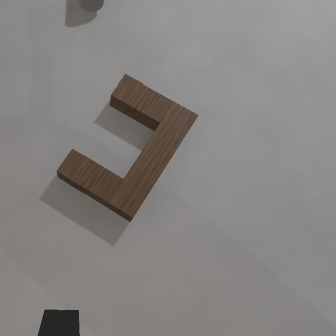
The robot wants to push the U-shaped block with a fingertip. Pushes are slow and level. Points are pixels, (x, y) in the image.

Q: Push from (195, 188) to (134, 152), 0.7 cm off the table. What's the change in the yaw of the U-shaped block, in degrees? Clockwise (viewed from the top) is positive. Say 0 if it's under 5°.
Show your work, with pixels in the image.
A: In the image, it goes mostly left.
The center of mass is at (134, 151).
The push's line passes through the center of mass.
Pushing left, through the center of mass, slides it with almost no turn.
Answer: 0
